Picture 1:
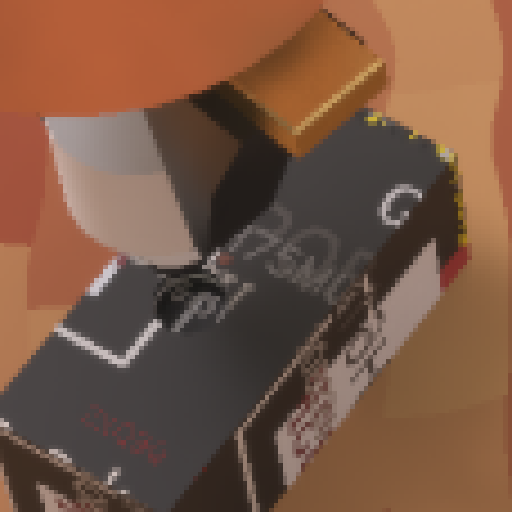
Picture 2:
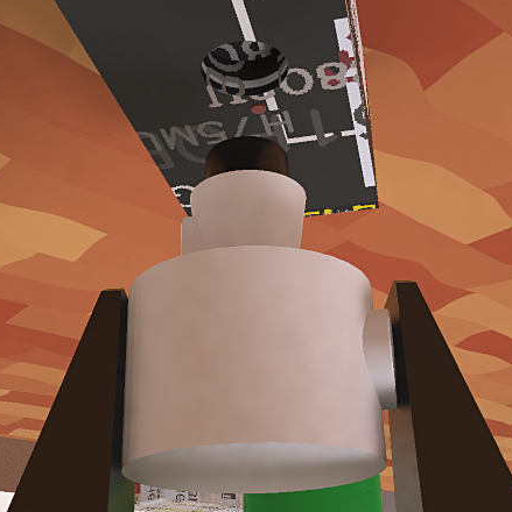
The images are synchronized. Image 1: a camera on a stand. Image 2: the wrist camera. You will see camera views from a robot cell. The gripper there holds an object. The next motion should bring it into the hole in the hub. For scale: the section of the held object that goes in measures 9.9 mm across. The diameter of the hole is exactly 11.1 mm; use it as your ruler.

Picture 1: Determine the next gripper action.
It's lined up and straight, so push it straight in.

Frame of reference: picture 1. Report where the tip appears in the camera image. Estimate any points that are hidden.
[178, 250]

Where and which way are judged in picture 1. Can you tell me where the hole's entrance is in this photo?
[190, 301]

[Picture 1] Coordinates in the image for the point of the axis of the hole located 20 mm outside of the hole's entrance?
[172, 222]

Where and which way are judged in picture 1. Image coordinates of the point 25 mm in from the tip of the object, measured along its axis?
[155, 147]

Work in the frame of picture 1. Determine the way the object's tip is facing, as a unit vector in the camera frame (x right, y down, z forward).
[0.02, 0.56, 0.83]

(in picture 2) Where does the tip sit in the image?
[247, 157]

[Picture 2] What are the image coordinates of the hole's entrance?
[244, 69]

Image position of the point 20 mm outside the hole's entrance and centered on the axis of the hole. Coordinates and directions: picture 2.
[248, 208]

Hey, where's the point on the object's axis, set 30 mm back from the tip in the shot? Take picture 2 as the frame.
[252, 399]

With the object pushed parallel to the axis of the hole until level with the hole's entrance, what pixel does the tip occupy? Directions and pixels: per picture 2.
[244, 69]

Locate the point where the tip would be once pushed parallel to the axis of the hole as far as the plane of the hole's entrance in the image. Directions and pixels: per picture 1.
[190, 301]
